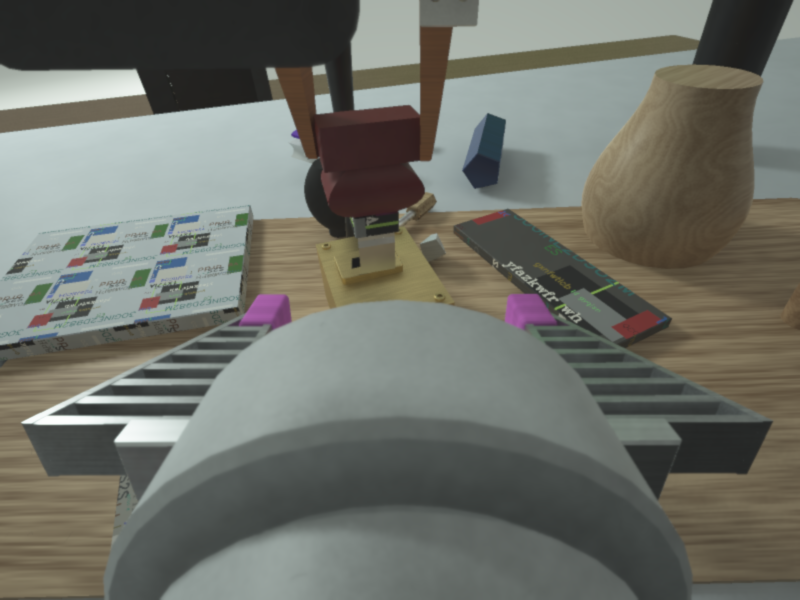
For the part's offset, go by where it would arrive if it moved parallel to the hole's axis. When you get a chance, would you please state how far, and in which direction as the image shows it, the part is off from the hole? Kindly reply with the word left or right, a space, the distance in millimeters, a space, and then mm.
right 4.3 mm
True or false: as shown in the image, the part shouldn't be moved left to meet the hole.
False
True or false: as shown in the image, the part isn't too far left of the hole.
True
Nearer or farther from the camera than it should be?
nearer
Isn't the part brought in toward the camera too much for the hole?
Yes
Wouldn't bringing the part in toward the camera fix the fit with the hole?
No
